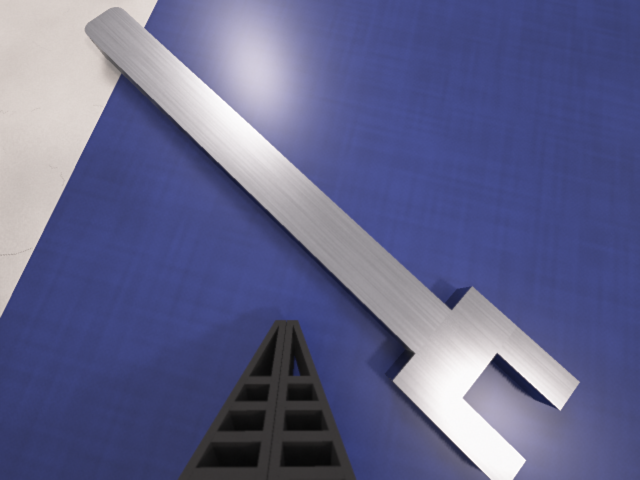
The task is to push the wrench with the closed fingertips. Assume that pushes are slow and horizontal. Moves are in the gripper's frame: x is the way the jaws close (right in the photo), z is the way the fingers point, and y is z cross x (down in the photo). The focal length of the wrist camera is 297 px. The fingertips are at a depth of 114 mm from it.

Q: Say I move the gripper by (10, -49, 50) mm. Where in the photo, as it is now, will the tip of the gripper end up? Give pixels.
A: (314, 169)

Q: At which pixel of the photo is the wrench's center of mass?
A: (306, 216)

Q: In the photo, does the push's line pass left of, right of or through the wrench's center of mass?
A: Through it

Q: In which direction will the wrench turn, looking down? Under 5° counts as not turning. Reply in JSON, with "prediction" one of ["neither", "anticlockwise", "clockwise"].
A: {"prediction": "neither"}
